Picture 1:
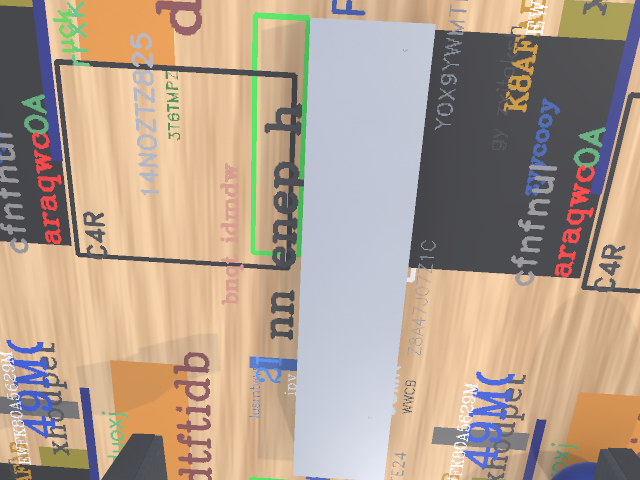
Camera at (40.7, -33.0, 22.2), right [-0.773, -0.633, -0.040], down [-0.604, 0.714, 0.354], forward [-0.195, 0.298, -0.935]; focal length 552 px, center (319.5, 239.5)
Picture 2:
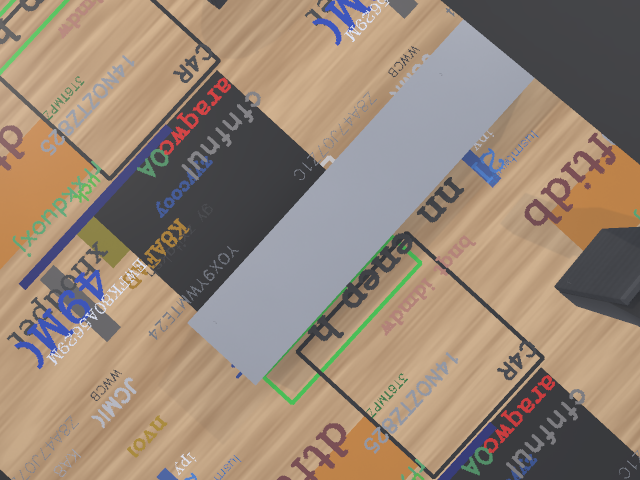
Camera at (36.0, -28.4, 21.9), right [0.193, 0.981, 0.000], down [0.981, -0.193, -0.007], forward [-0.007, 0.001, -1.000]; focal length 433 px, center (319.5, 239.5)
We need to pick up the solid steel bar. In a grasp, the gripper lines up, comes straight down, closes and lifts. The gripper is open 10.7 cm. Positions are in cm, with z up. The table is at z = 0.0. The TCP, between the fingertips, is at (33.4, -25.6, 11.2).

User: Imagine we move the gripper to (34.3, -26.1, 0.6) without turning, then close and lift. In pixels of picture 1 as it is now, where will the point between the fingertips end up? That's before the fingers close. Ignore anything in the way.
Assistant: (353, 267)

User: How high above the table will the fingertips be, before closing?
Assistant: 0.6 cm

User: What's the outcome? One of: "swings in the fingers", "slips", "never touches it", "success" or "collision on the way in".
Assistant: success

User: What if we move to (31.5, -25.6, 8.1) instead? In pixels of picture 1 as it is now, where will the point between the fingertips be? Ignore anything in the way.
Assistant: (417, 428)

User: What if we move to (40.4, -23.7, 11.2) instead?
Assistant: (101, 363)

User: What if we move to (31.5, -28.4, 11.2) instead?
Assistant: (511, 442)
